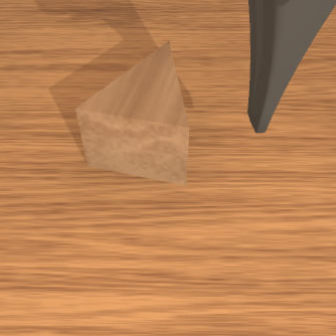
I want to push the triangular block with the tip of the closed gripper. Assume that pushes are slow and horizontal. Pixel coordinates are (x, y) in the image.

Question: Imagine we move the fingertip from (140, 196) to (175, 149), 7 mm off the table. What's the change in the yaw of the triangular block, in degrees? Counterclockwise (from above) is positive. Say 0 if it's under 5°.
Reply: 34
